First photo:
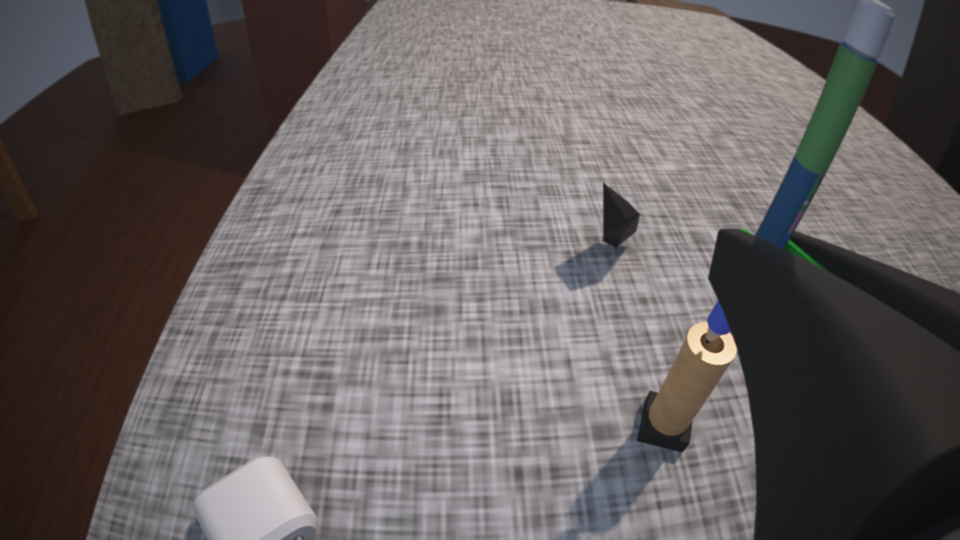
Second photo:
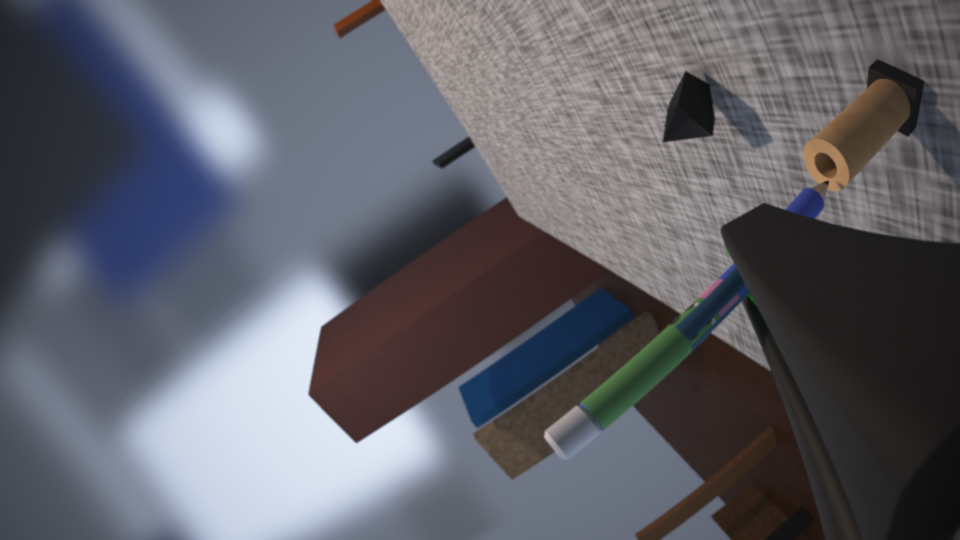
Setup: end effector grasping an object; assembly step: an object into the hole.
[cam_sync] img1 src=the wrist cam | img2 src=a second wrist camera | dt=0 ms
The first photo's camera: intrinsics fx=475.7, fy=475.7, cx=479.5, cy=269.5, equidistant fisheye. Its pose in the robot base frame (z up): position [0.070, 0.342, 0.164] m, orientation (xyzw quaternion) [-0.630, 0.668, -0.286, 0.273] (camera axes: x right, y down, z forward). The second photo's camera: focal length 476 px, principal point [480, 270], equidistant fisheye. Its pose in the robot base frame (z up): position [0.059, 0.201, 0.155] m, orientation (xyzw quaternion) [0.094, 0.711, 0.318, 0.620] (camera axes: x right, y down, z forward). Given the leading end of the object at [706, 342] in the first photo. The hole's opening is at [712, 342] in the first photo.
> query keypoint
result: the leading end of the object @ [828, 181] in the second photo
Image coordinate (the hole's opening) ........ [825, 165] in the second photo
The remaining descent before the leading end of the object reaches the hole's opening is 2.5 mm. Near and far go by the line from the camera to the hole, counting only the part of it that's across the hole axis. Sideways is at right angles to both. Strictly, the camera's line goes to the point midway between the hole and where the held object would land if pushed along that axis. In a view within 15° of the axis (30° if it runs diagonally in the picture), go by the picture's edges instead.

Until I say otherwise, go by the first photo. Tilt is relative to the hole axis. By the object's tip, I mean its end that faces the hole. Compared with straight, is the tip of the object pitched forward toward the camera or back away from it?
The tip is pitched back away from the camera.

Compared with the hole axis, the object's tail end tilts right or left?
right

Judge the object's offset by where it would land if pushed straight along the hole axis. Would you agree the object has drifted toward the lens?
Yes

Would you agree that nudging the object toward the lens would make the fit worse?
Yes
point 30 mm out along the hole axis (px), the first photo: [747, 273]
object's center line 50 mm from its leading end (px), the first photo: [779, 224]
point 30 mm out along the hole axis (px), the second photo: [765, 220]
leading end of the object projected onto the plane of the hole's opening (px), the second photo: [832, 177]
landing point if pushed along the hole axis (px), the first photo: [704, 347]
